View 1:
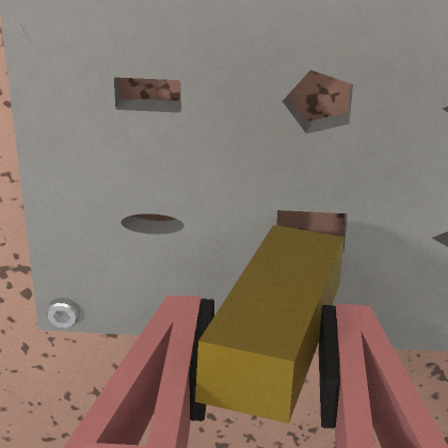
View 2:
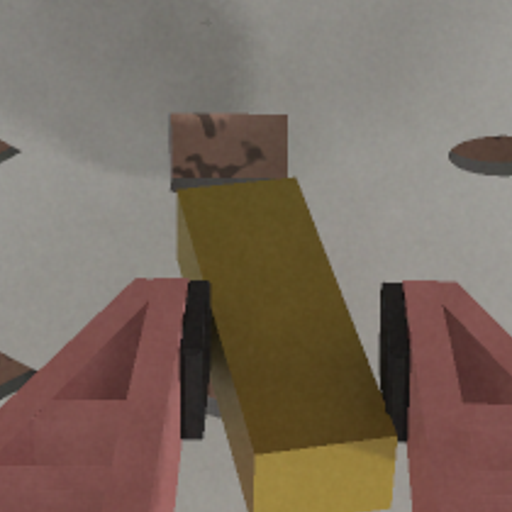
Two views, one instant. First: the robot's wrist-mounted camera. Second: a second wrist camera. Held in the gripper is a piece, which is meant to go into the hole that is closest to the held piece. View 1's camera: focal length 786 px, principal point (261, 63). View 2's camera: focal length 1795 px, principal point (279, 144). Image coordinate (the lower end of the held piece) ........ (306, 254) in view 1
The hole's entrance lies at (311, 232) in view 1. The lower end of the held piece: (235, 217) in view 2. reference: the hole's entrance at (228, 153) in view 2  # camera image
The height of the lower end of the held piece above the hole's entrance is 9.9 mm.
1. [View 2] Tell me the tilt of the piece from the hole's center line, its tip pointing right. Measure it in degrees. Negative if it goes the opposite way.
-14.5
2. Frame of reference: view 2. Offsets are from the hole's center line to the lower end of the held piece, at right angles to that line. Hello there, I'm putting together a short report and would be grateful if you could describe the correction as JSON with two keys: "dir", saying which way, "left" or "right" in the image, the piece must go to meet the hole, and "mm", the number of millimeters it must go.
{"dir": "left", "mm": 1.4}
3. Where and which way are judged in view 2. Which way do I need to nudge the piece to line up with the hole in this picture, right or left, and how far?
Left, 1.4 mm
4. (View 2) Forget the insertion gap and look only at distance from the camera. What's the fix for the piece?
Move it toward the camera.
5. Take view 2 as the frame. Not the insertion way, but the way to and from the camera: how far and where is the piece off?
2.9 mm too far from the camera
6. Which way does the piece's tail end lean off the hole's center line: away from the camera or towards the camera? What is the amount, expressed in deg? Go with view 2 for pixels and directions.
12.5 degrees away
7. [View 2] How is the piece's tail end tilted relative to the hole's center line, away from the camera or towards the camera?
Away
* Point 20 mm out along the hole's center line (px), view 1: (313, 311)
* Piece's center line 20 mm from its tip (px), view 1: (277, 312)
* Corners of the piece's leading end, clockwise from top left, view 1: (273, 224), (344, 237), (339, 284), (269, 270)
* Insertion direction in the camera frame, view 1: [0.04, -0.43, 0.90]
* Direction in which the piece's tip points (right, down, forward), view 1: [0.26, -0.19, 0.95]
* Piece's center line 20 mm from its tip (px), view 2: (279, 347)
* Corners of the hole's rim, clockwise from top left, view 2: (168, 113), (288, 114), (287, 193), (169, 191)
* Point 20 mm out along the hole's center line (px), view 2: (220, 230)
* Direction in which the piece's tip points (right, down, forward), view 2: [-0.22, -0.56, 0.80]
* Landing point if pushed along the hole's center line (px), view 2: (239, 180)
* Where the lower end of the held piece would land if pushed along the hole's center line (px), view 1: (305, 218)
